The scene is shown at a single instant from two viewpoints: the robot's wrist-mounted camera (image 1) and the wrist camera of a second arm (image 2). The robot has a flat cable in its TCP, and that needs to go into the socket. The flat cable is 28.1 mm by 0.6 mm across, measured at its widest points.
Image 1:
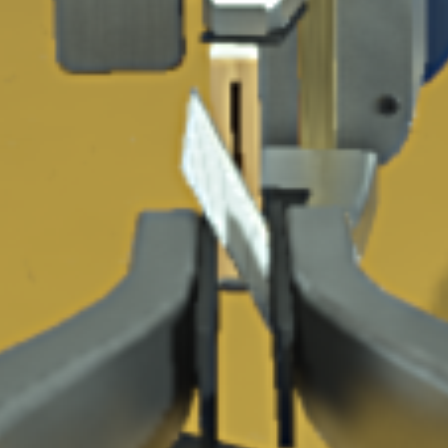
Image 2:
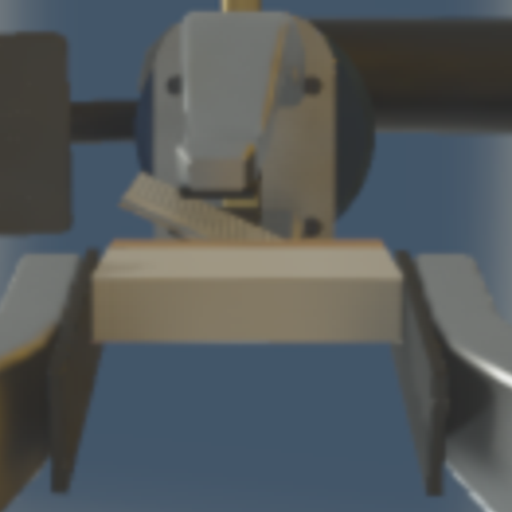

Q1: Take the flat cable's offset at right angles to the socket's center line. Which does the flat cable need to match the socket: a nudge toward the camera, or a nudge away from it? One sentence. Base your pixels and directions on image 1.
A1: It needs a nudge away from the camera.
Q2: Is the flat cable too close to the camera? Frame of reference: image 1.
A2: Yes.
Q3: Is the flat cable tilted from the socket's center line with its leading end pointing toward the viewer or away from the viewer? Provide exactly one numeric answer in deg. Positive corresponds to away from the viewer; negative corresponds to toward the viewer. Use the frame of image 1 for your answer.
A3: 0
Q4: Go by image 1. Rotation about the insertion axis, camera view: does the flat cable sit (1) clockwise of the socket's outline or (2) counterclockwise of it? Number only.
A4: 2
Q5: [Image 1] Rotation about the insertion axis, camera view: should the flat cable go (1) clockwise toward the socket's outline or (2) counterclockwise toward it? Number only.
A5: 1
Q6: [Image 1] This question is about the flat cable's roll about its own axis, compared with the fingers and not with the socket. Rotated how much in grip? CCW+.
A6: +25°
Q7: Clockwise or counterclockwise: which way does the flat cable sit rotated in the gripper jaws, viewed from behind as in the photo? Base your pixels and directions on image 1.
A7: Counterclockwise
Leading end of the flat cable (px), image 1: (239, 175)
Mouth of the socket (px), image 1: (236, 172)
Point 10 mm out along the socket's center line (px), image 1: (236, 193)
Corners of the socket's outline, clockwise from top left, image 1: (229, 82), (239, 82), (243, 260), (234, 260)
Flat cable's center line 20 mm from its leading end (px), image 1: (239, 224)
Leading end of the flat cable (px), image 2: (206, 244)
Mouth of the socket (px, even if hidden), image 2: (247, 268)
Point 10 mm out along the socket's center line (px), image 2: (247, 254)
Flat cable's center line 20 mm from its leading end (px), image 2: (210, 222)
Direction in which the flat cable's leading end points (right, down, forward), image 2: [-0.02, 0.05, -1.00]
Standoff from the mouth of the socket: 19.8 mm
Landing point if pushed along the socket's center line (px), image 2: (202, 271)
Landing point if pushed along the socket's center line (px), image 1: (238, 136)
